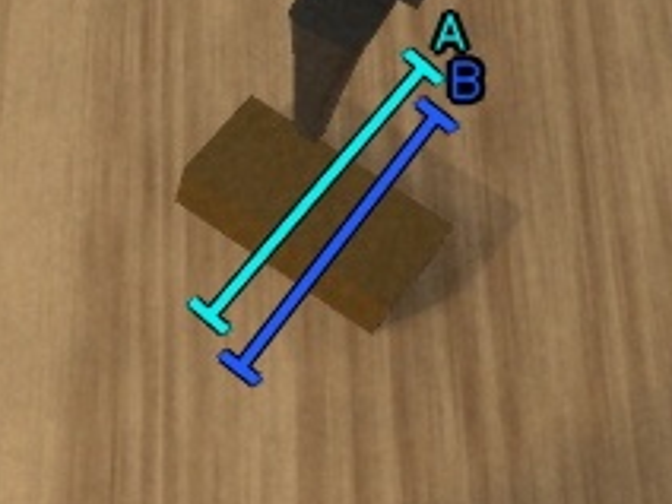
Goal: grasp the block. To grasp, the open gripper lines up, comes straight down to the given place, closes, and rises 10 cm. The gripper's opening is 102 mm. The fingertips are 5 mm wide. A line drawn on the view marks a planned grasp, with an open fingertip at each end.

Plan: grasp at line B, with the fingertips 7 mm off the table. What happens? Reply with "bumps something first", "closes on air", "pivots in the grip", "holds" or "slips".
holds
